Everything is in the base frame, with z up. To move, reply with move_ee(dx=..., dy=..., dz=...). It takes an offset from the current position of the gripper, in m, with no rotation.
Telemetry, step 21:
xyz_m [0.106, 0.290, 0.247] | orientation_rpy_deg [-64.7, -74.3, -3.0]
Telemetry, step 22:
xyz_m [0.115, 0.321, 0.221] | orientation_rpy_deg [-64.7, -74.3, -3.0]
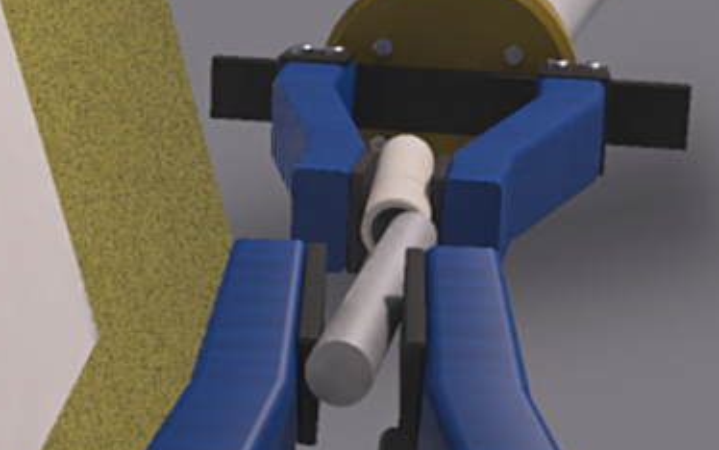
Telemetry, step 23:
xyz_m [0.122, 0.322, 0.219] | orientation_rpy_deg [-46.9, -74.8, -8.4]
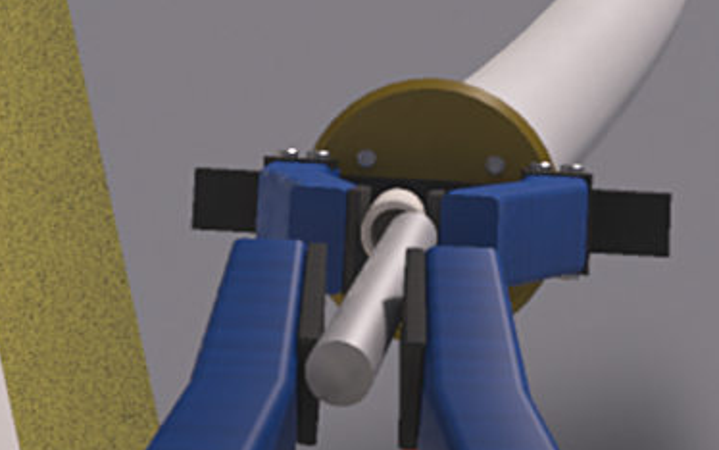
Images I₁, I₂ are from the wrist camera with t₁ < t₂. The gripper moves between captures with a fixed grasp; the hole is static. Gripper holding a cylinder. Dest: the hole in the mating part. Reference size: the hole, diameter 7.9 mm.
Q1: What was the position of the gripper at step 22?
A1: [0.115, 0.321, 0.221]
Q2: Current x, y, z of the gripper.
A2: [0.122, 0.322, 0.219]
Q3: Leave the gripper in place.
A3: move_ee(dx=0.000, dy=0.000, dz=0.000)
